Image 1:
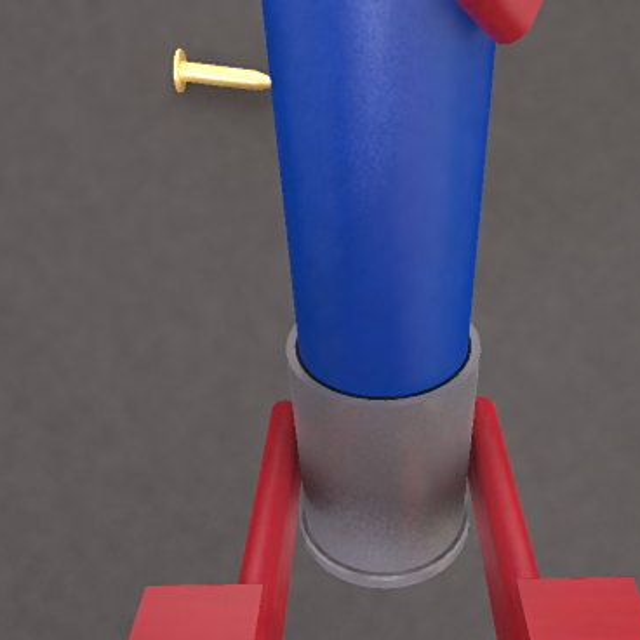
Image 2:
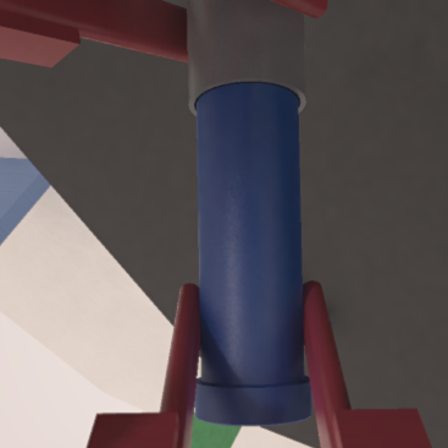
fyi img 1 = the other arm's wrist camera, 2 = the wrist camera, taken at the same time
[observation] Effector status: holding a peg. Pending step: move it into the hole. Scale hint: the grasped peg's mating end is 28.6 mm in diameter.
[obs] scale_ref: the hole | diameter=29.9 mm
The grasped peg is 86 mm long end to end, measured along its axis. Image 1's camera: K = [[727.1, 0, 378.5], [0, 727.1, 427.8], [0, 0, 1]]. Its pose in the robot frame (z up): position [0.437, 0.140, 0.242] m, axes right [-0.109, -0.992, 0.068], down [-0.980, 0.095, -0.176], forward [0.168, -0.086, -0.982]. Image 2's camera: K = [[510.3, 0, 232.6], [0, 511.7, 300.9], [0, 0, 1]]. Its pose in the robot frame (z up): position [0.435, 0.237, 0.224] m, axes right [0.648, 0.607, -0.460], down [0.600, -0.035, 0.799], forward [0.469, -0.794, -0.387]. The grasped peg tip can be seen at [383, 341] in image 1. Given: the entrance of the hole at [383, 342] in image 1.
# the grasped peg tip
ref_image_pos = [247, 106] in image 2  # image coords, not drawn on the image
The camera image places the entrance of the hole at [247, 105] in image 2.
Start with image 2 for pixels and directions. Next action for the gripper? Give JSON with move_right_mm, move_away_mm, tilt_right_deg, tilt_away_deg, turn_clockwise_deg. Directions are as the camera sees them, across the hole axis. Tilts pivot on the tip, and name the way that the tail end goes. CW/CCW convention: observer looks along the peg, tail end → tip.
{"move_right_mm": 0.0, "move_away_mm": 0.0, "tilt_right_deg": 0, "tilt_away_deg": 0, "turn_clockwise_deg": 0}
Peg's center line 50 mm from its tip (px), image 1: [380, 10]
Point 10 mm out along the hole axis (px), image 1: [382, 291]
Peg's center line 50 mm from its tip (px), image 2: [250, 284]
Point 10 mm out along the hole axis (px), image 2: [247, 141]
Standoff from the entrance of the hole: 0.2 mm
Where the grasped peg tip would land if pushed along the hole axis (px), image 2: [247, 105]
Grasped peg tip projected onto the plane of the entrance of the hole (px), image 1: [383, 342]

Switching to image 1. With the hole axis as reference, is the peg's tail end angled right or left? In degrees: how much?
0°
